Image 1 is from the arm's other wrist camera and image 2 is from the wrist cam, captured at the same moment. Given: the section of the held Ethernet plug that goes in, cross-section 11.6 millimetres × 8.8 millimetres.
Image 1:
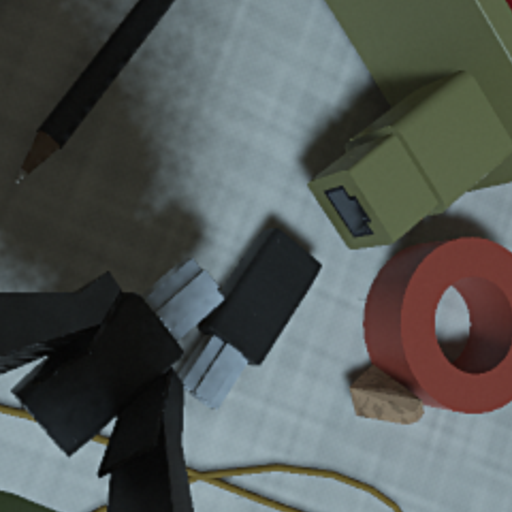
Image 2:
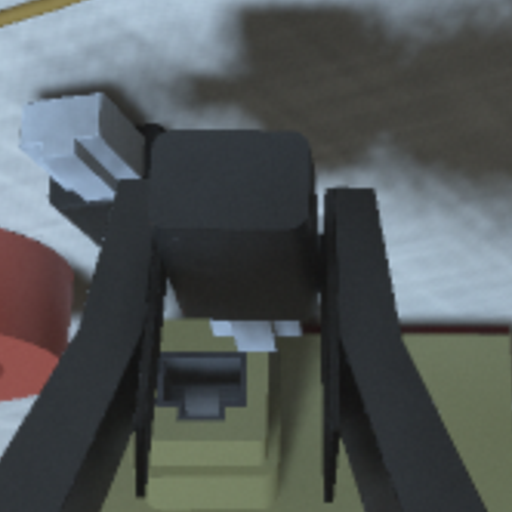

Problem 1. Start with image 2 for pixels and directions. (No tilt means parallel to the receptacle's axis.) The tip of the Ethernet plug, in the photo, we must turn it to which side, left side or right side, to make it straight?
left

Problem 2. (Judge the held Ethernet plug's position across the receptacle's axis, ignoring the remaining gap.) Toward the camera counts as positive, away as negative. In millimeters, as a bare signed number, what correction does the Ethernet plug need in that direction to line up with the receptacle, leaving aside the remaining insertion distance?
-4.0

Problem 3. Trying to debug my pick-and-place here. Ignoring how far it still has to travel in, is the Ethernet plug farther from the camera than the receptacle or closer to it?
Closer

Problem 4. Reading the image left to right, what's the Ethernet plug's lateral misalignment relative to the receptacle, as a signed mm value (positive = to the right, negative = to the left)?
+9.2 mm
